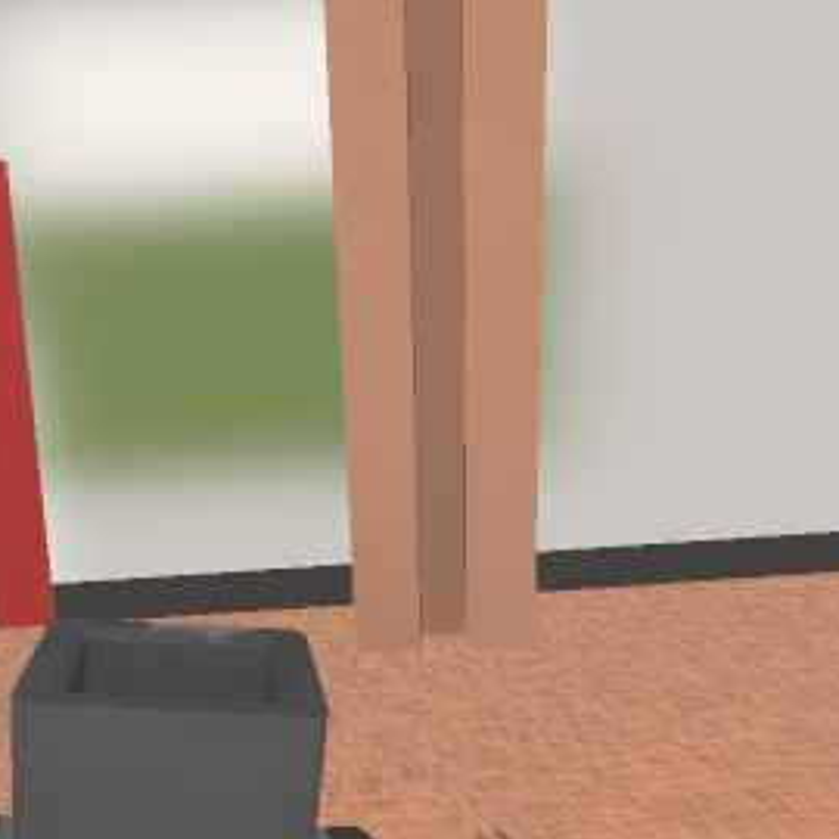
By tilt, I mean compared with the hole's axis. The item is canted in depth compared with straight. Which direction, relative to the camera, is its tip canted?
Away from the camera
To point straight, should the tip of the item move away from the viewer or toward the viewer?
toward
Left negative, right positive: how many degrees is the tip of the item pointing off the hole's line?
9°
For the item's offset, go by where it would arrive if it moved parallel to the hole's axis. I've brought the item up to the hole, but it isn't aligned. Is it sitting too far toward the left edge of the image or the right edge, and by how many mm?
The right edge, 23.4 mm
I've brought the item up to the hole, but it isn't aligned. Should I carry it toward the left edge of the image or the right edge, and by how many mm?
The left edge, 23.4 mm
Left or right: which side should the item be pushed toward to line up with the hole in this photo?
left
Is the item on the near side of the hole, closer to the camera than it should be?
No
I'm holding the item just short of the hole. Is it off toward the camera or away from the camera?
It's off away from the camera.
